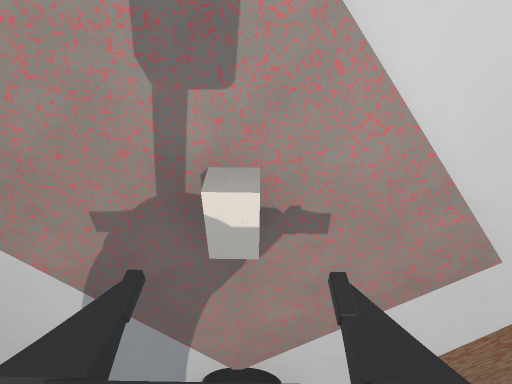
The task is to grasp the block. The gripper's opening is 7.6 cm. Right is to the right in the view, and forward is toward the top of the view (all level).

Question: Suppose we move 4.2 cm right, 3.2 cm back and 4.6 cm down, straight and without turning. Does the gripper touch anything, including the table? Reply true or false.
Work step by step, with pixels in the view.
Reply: Path of the gripper's tip: (236, 275) to (312, 249)
Height above the table: 6.1 cm to 1.5 cm
After 5.7 cm, a finger hits the block at (233, 248).
Answer: true
